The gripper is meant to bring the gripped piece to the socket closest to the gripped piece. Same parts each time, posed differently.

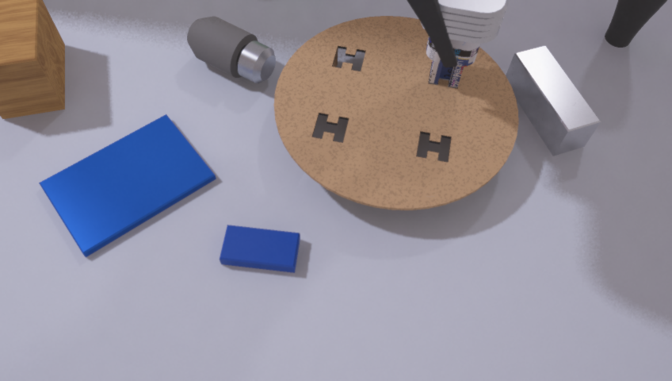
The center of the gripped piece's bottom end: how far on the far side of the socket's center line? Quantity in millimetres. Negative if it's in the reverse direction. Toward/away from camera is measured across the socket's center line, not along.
0.0
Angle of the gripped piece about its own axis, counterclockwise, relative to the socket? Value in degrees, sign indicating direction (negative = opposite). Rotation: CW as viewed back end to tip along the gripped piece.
0.0
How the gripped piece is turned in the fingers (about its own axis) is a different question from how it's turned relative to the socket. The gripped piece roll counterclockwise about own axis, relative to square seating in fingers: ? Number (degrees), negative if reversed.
0.0
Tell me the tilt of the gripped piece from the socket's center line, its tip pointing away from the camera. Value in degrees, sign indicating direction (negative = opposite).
0.0
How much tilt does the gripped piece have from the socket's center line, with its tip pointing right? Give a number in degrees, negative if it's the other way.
0.0
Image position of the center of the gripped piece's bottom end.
(444, 74)

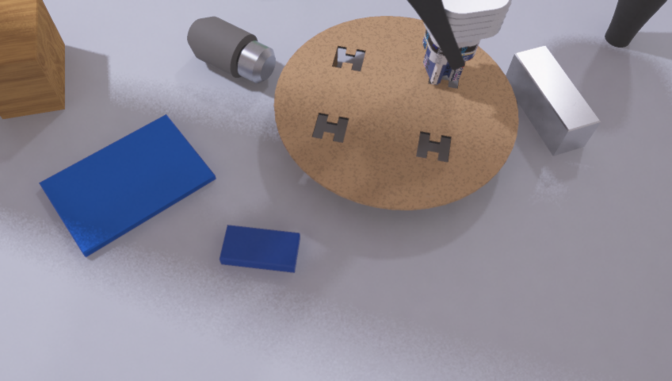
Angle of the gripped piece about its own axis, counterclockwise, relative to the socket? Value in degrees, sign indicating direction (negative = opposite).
26.1
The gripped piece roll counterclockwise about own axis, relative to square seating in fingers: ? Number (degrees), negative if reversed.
11.2
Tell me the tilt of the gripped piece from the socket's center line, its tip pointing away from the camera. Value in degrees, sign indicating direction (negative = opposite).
1.4
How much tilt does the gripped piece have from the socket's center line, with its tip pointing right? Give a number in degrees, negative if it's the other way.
-2.6
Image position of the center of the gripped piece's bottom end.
(440, 72)
